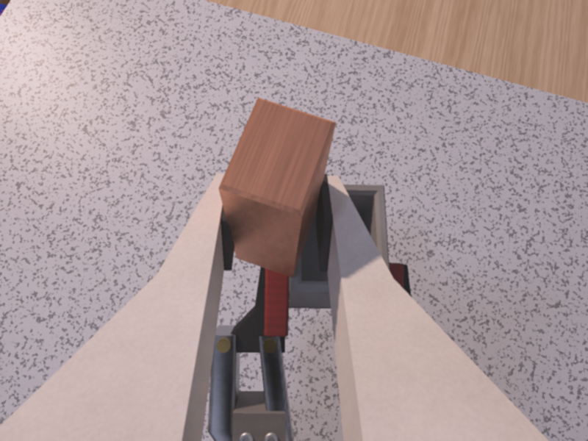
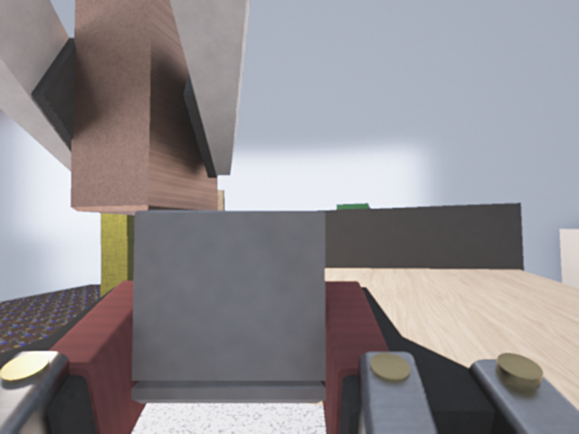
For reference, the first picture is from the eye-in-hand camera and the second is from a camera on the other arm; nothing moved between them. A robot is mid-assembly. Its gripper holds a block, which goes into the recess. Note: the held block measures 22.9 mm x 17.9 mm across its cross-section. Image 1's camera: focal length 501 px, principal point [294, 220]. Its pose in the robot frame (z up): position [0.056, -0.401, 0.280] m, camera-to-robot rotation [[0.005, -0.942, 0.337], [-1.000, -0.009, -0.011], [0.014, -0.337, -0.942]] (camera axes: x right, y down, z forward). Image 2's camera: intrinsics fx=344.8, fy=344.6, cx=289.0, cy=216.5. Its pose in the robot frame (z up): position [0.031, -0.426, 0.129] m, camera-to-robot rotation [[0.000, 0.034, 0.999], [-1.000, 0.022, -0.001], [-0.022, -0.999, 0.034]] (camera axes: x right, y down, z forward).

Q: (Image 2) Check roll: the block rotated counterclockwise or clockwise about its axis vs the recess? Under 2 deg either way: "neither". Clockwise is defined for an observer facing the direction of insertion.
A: Clockwise
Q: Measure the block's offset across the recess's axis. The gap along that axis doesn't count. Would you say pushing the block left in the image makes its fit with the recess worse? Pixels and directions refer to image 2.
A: Yes
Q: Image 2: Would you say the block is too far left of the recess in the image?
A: Yes
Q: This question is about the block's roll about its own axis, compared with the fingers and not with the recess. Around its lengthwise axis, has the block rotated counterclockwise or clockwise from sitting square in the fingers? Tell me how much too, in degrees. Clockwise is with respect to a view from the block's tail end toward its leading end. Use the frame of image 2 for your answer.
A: 19 deg clockwise
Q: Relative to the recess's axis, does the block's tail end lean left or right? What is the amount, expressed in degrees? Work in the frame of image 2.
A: 0 deg
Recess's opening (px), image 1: [339, 235]
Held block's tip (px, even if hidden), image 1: [277, 234]
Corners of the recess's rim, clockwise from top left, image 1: [301, 192], [375, 193], [379, 281], [301, 280]
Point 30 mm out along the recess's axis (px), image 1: [353, 198]
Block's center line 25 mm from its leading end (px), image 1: [277, 205]
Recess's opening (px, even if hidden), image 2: [244, 214]
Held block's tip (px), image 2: [151, 213]
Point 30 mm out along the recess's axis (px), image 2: [245, 74]
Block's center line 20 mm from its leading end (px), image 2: [153, 119]
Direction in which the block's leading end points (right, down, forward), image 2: [0.00, 1.00, -0.04]
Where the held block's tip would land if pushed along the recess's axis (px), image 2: [151, 214]
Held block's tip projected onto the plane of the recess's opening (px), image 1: [277, 235]
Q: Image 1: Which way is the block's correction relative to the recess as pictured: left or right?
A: Right
